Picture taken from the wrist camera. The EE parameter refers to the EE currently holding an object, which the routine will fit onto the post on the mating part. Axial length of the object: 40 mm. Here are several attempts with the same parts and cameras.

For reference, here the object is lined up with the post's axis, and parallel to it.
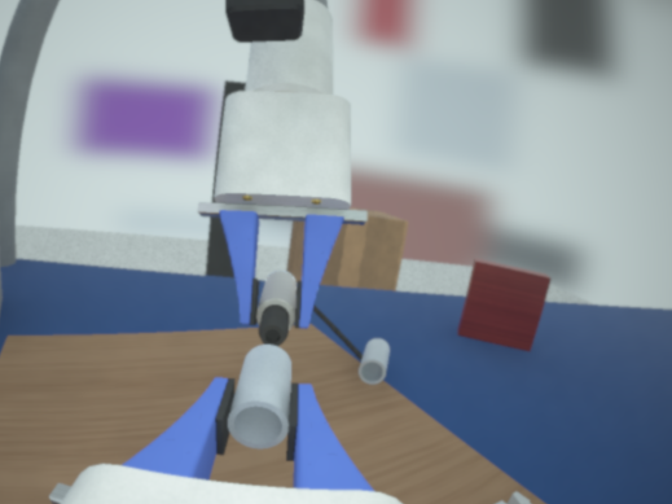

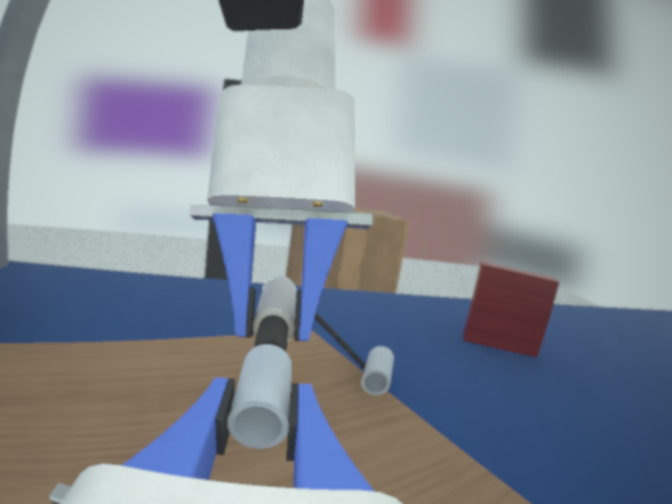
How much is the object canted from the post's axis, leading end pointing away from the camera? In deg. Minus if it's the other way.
0
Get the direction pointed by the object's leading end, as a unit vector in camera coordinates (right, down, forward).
[0.07, -0.25, 0.97]

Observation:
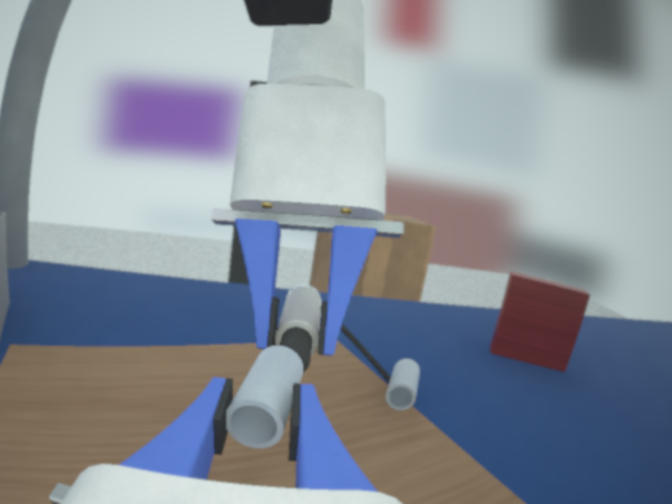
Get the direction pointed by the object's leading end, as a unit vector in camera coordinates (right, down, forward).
[0.22, -0.24, 0.95]

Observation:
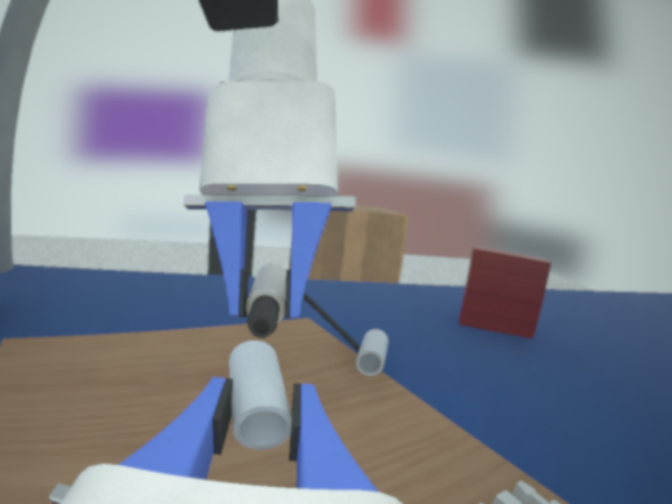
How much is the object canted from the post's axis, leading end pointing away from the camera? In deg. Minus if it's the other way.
-3
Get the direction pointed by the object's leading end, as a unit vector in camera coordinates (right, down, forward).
[-0.11, -0.33, 0.94]

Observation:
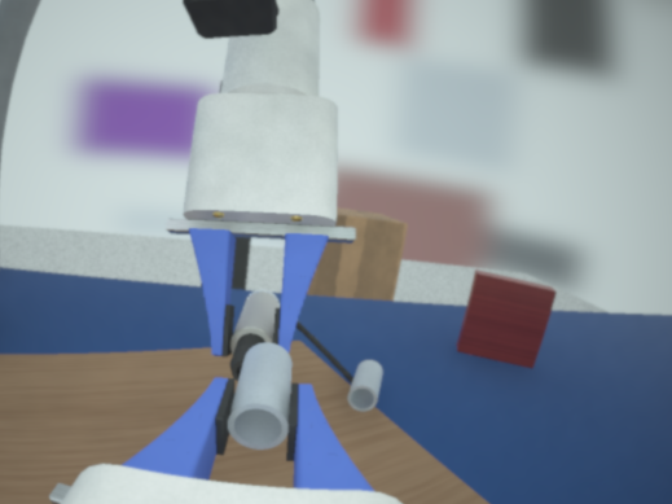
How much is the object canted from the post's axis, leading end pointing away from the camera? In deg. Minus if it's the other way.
-2
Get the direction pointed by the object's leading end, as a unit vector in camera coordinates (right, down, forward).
[0.07, -0.29, 0.95]
